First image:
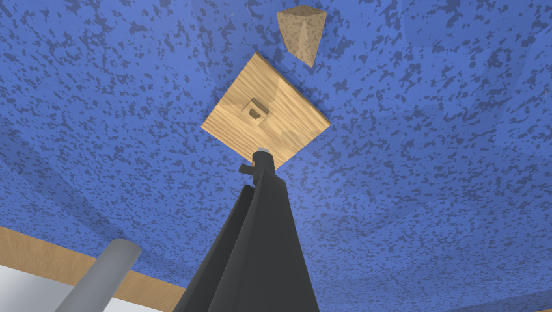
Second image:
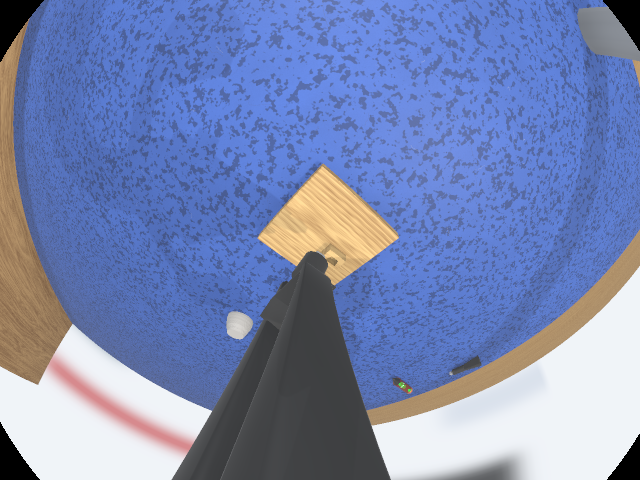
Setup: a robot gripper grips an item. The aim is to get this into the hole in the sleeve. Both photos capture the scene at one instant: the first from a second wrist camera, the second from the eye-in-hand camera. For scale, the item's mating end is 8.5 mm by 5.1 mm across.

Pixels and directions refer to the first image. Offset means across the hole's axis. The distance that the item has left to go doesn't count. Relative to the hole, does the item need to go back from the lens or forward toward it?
Forward toward the lens, 15.1 mm.
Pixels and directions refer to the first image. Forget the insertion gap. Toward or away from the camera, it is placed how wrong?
Too far away from the camera
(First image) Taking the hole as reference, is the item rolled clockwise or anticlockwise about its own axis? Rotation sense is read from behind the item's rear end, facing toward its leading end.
Anticlockwise
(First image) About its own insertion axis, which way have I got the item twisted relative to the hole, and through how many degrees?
Counterclockwise, through 11 degrees.
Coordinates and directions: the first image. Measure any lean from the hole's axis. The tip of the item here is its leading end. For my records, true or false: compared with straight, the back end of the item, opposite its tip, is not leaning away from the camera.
False
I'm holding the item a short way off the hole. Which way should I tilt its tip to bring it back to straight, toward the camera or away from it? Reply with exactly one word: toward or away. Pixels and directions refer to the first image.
away
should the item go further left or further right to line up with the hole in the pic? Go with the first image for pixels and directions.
further left
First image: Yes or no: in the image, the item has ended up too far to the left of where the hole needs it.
No
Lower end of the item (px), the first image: (262, 150)
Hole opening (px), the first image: (254, 114)
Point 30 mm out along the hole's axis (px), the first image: (245, 135)
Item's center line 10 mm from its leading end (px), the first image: (263, 161)
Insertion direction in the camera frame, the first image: [0.07, -0.58, 0.81]
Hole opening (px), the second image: (332, 260)
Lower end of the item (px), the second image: (319, 256)
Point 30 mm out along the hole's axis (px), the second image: (330, 291)
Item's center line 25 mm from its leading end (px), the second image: (306, 278)
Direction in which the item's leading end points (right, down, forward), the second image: [0.26, -0.40, 0.88]
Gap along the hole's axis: 0.0183 m
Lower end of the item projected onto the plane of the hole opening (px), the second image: (321, 239)
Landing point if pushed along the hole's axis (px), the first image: (265, 137)
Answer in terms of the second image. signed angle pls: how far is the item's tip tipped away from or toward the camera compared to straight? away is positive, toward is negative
+10°
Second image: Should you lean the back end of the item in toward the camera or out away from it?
away
